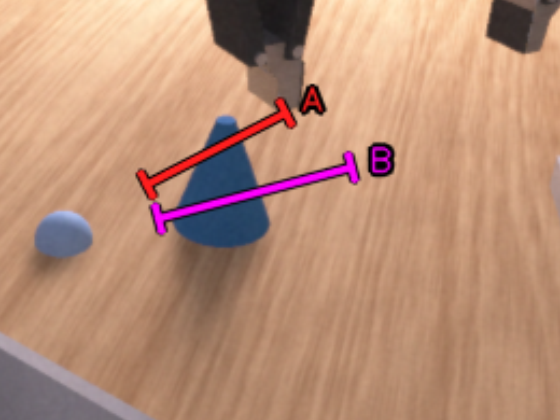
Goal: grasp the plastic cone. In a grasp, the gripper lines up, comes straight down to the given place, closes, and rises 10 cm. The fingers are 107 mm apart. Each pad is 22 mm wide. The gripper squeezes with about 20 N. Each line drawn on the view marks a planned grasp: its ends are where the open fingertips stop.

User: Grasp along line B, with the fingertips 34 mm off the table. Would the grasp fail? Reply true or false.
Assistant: true
